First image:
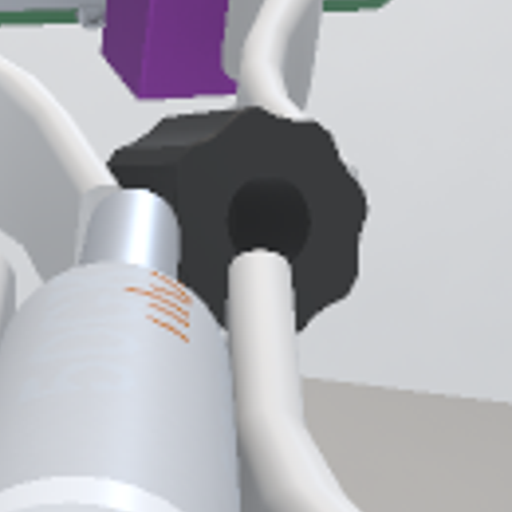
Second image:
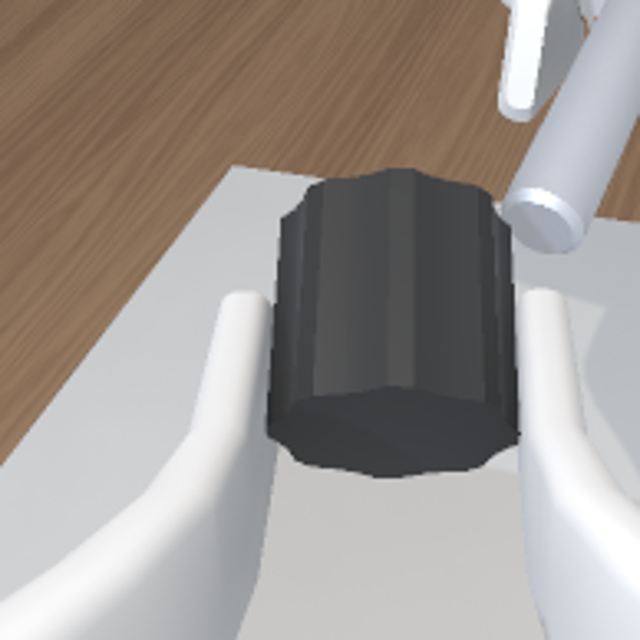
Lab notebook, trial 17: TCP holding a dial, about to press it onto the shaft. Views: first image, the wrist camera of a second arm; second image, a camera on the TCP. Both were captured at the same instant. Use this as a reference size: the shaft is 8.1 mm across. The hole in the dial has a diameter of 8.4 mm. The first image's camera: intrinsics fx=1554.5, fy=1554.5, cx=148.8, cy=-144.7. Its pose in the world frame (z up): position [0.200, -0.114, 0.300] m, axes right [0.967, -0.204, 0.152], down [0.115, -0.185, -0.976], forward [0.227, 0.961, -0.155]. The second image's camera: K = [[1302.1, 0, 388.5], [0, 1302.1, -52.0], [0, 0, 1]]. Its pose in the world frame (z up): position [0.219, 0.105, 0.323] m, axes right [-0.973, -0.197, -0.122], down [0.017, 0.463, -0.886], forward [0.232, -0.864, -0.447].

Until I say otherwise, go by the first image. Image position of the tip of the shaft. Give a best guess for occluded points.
x=133, y=231
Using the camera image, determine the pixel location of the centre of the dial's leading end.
x=269, y=221
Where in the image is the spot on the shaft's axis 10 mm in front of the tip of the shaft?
x=137, y=201
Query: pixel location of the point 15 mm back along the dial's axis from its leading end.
x=203, y=218
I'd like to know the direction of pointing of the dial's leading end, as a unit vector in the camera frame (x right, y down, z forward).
[0.36, -0.20, -0.91]
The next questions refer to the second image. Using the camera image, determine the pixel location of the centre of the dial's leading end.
x=395, y=224
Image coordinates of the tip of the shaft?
x=539, y=228
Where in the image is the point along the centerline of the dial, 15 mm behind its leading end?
x=393, y=386
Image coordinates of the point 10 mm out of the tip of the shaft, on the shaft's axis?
x=499, y=311
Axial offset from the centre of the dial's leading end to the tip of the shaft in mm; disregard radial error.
4.5 mm
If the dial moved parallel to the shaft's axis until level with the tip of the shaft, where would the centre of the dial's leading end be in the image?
x=415, y=191
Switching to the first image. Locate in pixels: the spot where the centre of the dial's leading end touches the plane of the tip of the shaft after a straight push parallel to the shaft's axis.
x=271, y=236
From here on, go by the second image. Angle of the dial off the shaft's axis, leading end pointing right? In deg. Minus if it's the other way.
-26
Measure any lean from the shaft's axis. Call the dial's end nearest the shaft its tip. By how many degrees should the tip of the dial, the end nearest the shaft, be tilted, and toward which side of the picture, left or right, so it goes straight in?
26° to the right
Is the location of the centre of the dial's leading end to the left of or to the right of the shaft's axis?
Left
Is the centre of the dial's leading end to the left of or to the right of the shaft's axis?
Left
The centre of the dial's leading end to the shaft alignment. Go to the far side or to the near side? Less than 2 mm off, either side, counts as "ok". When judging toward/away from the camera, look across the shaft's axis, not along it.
Near side
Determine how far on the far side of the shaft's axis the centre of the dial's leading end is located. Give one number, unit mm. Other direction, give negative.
+4.1
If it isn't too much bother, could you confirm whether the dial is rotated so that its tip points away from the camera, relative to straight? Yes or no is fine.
No
